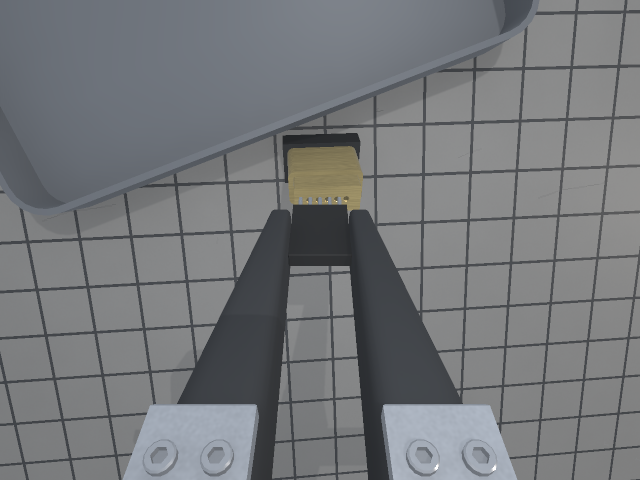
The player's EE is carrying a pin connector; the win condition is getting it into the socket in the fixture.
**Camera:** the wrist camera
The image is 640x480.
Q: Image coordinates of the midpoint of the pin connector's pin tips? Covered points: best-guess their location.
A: (320, 198)

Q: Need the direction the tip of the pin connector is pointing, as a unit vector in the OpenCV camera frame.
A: [0.00, -0.62, 0.79]

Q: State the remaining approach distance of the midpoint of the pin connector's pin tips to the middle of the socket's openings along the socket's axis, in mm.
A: 3 mm

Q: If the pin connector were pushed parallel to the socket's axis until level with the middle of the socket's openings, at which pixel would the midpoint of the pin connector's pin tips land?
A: (319, 193)

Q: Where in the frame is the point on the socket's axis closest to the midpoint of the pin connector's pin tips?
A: (328, 204)

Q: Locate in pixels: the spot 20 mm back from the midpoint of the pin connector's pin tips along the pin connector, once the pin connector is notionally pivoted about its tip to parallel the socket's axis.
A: (324, 233)

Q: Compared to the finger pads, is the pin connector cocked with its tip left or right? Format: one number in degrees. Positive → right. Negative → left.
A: 0.0

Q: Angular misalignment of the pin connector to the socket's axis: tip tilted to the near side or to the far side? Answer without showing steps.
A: Far side

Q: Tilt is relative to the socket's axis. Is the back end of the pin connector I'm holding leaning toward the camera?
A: Yes.

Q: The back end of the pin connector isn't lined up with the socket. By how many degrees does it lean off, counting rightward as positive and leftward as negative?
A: -4.2°

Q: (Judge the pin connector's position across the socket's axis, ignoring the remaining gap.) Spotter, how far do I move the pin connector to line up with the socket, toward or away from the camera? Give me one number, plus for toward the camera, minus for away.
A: -3 mm

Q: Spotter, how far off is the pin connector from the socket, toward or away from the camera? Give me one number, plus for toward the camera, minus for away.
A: +3 mm
